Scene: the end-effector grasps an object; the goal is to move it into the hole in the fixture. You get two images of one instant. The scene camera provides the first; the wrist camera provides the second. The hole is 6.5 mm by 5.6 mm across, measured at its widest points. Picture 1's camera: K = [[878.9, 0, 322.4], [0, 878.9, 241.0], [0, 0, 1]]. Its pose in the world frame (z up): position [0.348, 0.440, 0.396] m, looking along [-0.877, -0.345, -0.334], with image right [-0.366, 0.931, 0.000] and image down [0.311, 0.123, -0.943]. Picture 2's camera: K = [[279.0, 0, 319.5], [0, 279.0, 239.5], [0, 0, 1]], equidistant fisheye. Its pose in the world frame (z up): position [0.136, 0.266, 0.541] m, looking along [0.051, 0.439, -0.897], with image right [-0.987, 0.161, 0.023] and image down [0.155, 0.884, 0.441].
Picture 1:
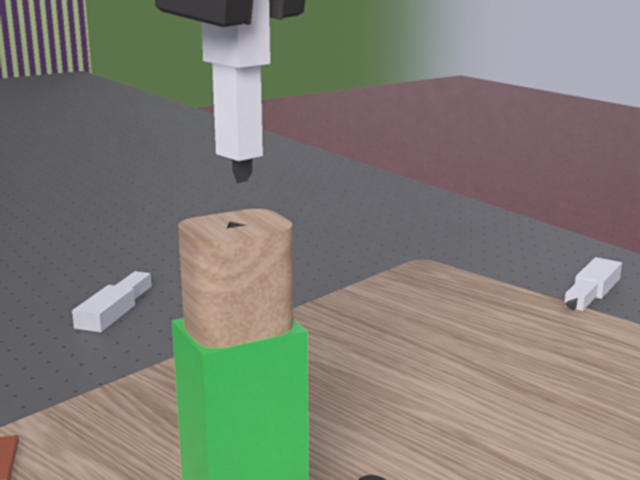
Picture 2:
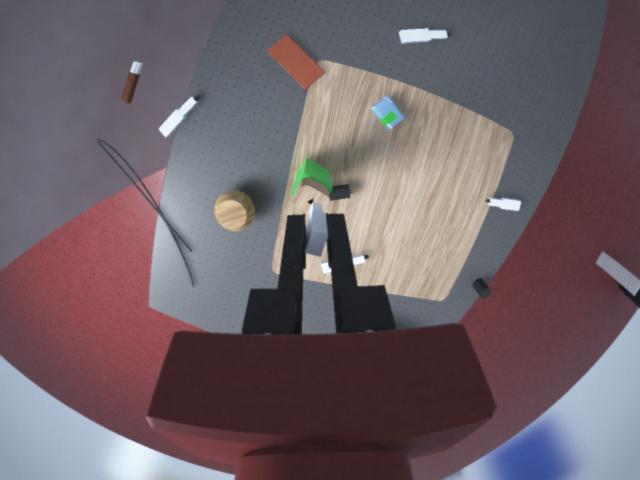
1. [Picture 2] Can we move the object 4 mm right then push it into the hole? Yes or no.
No. That move goes the wrong way. Roll the object 14 degrees clockwise, as seen from its tail end. Shift the object 4 mm left. Then slide it straight in.

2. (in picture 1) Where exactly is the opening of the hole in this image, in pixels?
[234, 225]

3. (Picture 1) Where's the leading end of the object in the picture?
[240, 181]

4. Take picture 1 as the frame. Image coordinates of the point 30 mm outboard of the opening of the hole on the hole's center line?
[230, 113]

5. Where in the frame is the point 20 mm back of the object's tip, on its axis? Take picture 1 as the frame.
[237, 106]

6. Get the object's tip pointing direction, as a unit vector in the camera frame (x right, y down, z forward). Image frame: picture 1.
[0.00, 0.94, 0.33]

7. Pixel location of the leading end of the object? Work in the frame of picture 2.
[315, 205]

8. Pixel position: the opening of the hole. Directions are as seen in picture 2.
[311, 201]

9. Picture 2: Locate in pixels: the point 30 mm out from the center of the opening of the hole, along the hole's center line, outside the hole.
[310, 215]

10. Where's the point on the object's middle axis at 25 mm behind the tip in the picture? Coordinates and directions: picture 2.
[315, 217]

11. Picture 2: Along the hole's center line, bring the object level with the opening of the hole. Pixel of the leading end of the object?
[315, 201]

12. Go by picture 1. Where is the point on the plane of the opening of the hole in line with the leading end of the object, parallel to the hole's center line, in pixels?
[241, 221]
